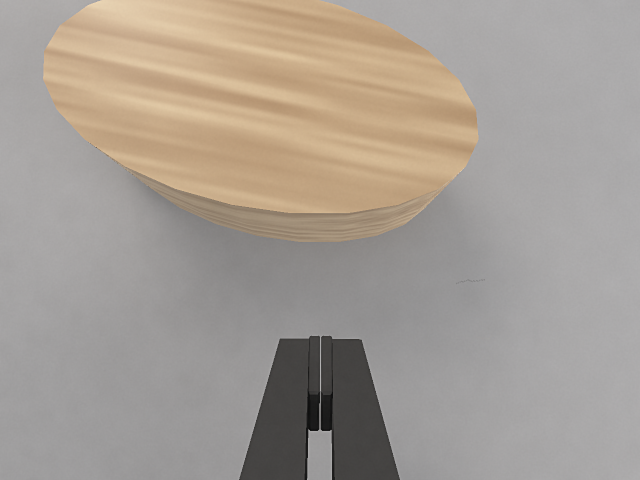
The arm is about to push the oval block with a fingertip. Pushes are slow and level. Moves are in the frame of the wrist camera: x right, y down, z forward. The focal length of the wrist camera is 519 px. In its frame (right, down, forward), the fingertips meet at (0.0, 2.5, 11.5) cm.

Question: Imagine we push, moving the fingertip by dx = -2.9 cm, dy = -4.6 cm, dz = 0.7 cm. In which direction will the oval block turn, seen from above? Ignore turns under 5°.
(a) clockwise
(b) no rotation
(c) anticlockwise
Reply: a

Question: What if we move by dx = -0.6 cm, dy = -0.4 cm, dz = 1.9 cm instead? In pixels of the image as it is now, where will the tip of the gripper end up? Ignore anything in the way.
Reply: (297, 322)

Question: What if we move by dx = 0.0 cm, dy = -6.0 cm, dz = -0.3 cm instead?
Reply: (320, 80)
